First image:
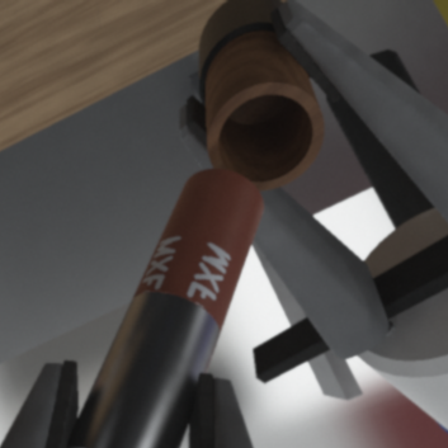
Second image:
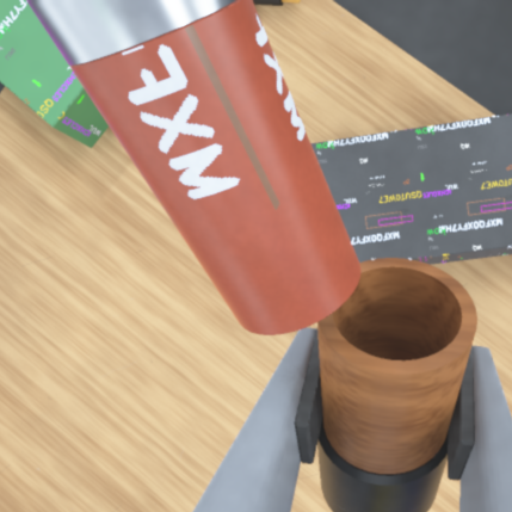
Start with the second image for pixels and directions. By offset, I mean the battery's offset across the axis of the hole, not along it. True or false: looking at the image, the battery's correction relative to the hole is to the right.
True
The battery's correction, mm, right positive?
14 mm
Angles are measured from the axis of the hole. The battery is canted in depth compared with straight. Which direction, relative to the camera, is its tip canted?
Toward the camera
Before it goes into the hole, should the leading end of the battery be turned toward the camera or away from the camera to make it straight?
away
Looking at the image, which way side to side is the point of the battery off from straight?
Right
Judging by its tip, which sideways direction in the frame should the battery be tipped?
Left
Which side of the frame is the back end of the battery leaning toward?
Left
